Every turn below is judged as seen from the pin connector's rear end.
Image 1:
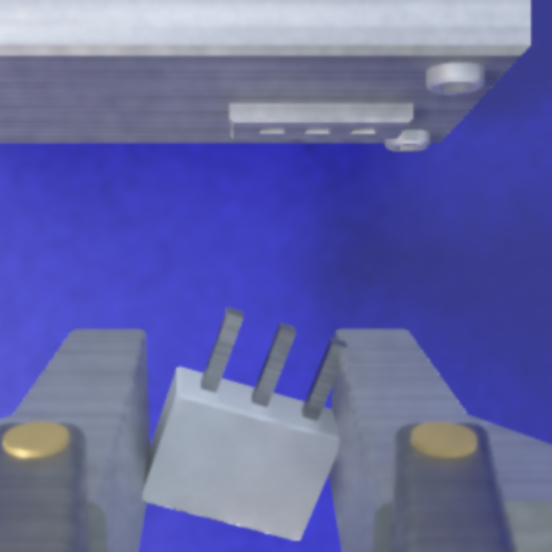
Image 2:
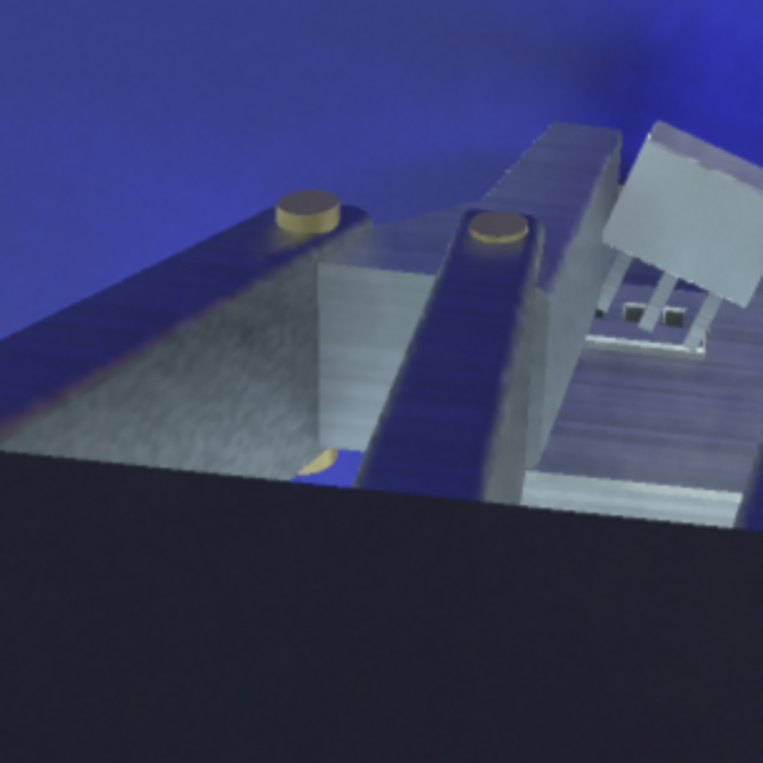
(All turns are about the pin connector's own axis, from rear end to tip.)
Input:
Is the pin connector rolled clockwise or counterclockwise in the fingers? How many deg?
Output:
2° clockwise
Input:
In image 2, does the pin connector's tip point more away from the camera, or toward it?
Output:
Away
